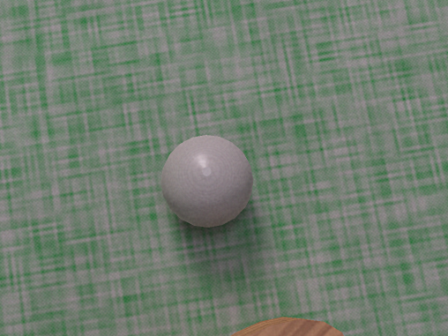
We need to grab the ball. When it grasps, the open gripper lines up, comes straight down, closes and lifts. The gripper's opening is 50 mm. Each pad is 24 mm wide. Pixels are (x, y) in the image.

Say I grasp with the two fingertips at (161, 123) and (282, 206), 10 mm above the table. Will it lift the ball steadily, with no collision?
Yes.
